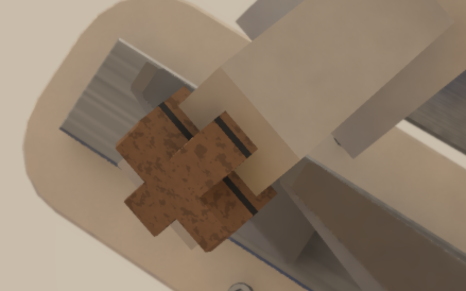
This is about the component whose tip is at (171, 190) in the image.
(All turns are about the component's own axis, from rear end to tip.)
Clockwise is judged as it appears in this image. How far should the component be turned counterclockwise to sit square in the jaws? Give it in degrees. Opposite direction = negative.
+26
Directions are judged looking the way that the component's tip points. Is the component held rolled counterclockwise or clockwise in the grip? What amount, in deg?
26 degrees counterclockwise
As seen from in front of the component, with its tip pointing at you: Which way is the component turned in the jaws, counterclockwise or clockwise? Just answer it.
Clockwise
